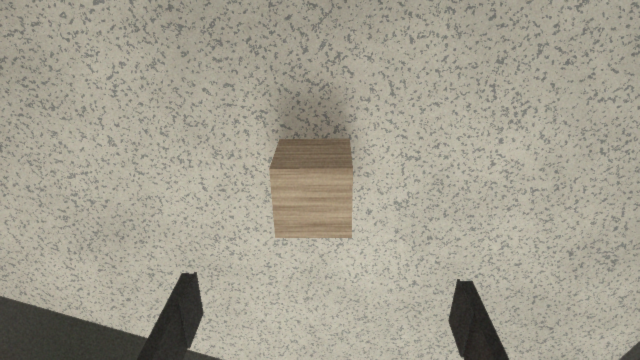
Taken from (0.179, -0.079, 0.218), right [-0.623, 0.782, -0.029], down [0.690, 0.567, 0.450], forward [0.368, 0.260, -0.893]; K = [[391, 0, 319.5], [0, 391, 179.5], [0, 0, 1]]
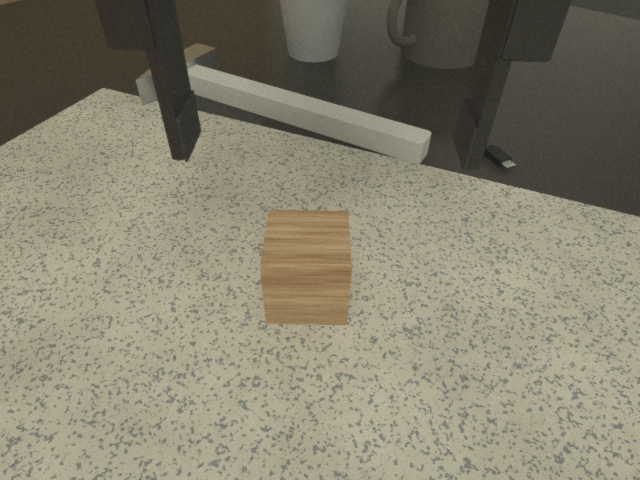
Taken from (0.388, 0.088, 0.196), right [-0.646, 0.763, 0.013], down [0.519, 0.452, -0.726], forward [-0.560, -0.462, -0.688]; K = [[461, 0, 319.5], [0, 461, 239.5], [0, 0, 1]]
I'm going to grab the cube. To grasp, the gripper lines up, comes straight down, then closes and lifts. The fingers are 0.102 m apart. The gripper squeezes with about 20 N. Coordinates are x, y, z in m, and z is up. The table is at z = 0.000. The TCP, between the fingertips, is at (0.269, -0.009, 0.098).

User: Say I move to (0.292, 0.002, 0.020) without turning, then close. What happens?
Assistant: The fingers miss it, and close on air.

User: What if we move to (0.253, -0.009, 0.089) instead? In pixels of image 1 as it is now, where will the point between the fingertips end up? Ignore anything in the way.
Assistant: (349, 260)

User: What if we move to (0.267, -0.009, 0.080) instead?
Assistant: (328, 264)
